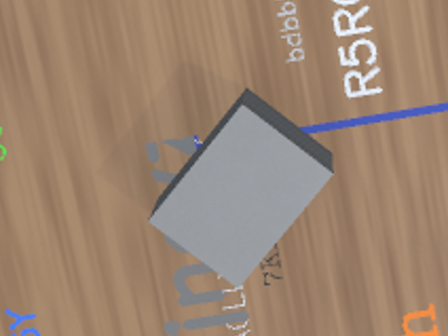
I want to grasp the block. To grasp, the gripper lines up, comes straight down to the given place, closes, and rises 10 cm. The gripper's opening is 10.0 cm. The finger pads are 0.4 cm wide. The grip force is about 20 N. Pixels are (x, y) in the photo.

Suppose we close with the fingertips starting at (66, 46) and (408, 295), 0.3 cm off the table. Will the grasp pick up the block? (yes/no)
yes
